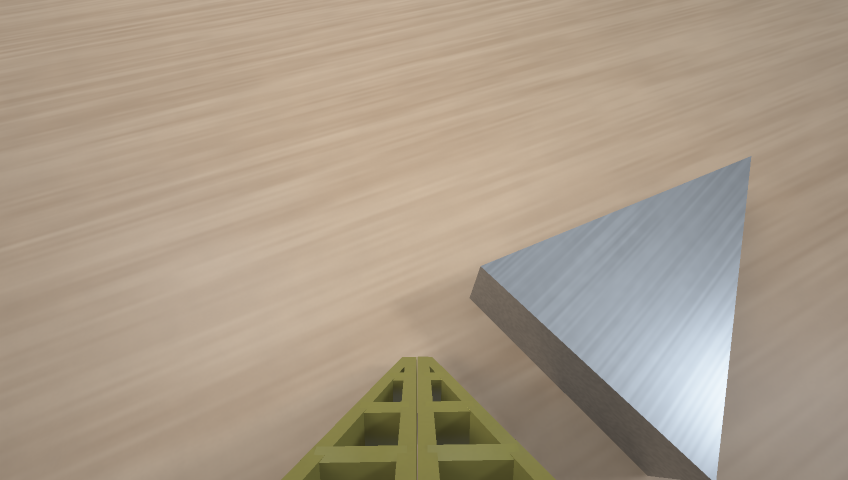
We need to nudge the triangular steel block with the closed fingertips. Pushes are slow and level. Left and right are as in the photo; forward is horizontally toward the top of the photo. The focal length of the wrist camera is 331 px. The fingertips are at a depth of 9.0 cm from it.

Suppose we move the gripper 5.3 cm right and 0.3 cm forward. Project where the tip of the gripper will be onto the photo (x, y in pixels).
(605, 353)

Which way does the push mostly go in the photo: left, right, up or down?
right

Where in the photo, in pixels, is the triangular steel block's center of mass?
(629, 288)

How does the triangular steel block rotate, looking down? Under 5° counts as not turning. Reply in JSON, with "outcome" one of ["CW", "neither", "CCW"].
{"outcome": "CCW"}
